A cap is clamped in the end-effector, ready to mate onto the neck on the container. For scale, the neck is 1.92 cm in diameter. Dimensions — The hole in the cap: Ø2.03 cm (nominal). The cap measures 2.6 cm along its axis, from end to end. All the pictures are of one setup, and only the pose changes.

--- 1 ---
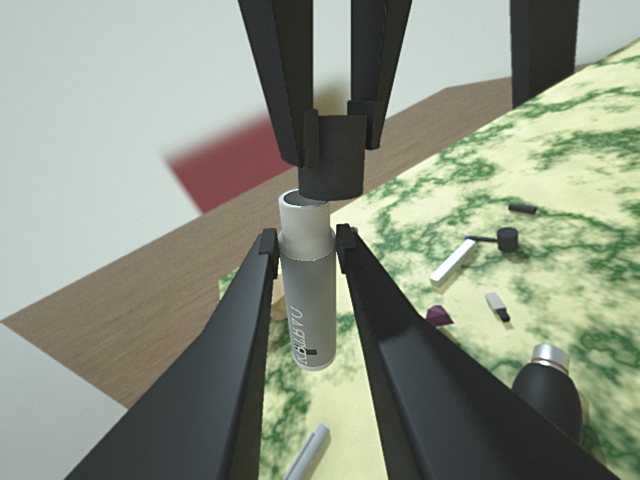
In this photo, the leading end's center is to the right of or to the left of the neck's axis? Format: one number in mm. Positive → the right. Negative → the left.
+9.8
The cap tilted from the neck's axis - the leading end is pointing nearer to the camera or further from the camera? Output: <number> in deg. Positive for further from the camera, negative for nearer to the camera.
-8
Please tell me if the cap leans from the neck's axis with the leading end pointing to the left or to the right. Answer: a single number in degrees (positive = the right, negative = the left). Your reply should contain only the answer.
-1
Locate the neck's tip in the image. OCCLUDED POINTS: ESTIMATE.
(304, 197)

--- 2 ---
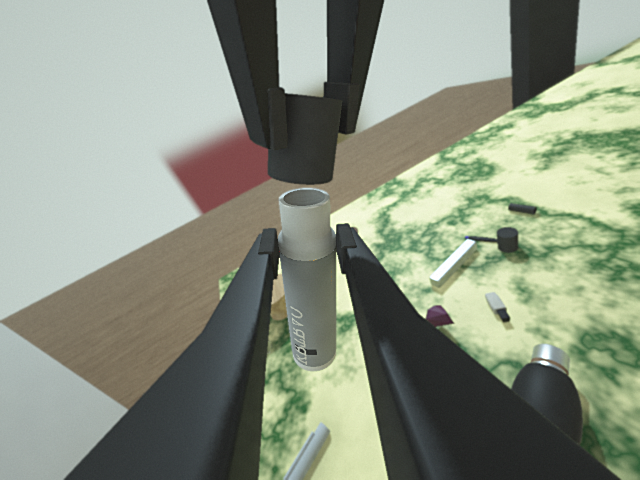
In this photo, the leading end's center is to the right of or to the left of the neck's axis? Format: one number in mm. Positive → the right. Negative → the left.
-1.0
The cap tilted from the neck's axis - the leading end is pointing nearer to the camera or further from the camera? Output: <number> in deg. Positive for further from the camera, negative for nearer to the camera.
-5
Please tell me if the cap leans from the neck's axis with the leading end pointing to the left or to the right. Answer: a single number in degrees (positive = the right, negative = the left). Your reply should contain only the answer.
-8
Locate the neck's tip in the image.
(304, 197)

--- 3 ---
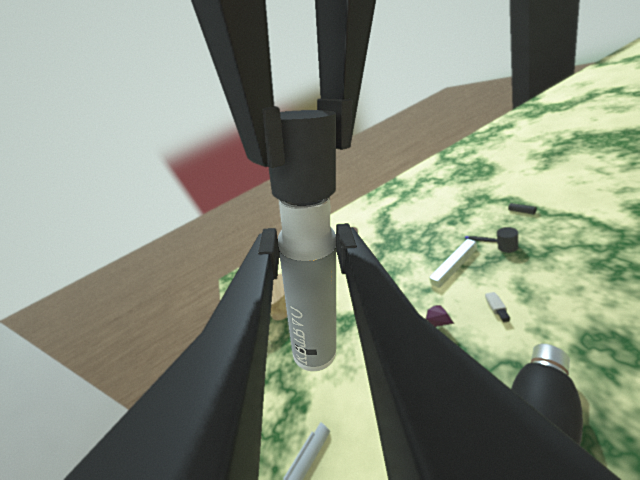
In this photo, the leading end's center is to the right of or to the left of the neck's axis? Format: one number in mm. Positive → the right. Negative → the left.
0.0
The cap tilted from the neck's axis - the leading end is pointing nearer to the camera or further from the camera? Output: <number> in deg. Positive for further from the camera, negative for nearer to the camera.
0
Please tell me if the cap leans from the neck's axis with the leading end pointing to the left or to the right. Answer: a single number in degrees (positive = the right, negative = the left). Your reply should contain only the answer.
0
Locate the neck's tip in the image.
(304, 197)

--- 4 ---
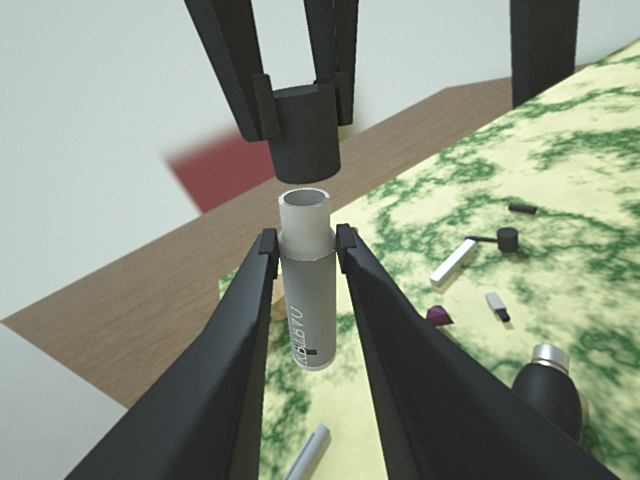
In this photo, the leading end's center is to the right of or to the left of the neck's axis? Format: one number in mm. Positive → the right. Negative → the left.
+2.0
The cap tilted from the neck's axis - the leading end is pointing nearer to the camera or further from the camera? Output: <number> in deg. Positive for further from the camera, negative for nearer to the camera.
+4
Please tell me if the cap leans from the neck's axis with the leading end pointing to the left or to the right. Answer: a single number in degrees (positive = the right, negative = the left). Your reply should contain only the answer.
+6
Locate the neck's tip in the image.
(304, 197)
